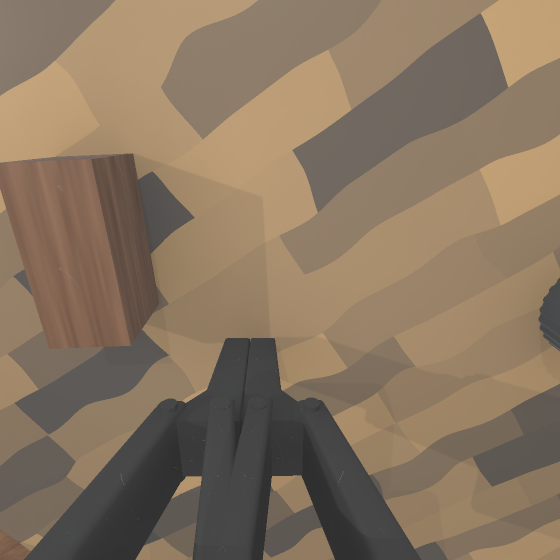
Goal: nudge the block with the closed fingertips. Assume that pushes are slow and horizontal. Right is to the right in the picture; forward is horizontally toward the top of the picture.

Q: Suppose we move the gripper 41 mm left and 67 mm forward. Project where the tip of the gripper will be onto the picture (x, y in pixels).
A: (121, 190)

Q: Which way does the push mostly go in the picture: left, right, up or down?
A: up

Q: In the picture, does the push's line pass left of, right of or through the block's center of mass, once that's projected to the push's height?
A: Right of it

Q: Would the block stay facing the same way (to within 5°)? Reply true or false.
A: false

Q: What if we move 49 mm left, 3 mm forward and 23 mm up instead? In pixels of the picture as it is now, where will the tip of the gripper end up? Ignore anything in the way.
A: (100, 391)
